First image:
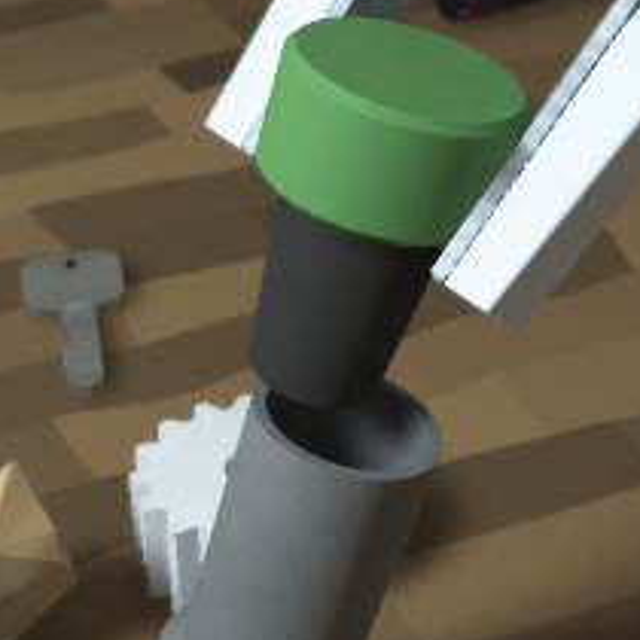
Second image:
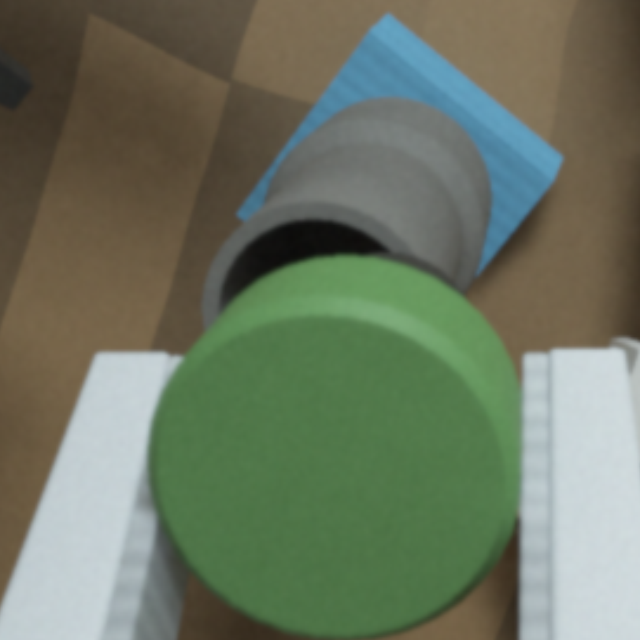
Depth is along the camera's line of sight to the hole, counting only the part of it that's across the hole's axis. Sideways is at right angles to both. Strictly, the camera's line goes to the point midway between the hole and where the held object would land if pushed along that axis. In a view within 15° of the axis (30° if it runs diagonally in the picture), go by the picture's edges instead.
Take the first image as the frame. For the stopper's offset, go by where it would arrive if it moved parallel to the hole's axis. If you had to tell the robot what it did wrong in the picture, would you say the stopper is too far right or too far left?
I'd say it's too far left.

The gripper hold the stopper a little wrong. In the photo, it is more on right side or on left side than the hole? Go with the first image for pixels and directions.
Left side

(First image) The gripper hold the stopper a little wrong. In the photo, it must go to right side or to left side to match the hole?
Right side

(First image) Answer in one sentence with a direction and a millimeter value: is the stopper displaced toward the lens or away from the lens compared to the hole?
It is displaced 4.5 mm away from the lens.
